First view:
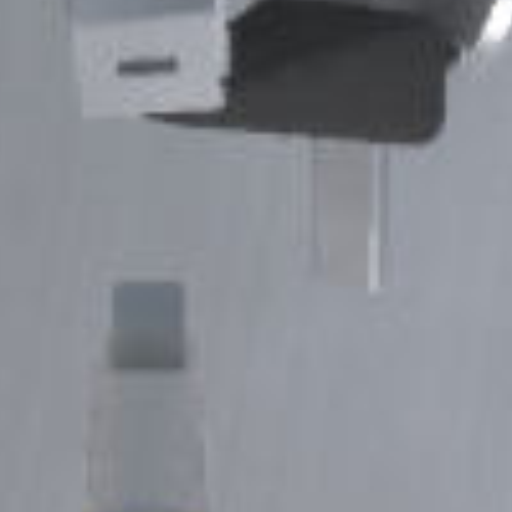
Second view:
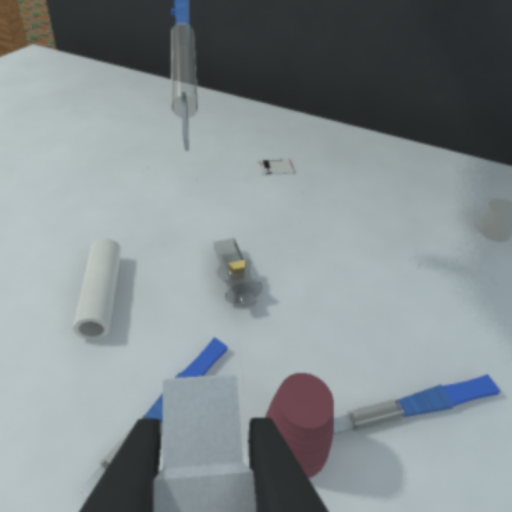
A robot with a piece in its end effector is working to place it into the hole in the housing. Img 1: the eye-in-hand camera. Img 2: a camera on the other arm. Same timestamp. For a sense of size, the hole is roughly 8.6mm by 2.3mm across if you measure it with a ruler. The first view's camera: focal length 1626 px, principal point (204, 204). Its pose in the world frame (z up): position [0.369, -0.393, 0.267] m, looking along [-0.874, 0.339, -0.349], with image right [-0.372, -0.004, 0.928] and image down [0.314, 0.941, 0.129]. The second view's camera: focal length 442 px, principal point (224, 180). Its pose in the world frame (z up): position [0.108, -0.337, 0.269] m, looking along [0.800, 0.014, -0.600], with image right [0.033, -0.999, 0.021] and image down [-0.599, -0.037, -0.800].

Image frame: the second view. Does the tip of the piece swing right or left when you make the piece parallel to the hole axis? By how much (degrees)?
0°

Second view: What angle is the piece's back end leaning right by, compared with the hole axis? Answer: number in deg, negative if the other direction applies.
0

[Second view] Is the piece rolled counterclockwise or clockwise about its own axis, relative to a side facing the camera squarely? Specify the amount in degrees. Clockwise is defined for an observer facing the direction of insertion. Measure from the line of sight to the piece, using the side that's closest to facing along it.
clockwise, 4°
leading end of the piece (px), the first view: (149, 285)
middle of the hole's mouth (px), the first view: (147, 67)
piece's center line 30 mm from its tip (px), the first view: (147, 439)
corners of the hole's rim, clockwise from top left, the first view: (116, 61), (175, 57), (176, 72), (118, 76)
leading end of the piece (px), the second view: (185, 144)
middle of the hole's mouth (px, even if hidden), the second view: (198, 382)
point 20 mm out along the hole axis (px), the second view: (195, 292)
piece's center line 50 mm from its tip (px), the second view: (182, 26)
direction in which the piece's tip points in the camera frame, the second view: [0.07, 0.87, -0.50]
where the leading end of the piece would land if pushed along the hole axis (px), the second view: (192, 382)
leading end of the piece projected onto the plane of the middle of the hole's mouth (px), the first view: (151, 74)

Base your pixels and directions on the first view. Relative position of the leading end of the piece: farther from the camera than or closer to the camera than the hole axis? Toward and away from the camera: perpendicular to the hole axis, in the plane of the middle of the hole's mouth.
farther
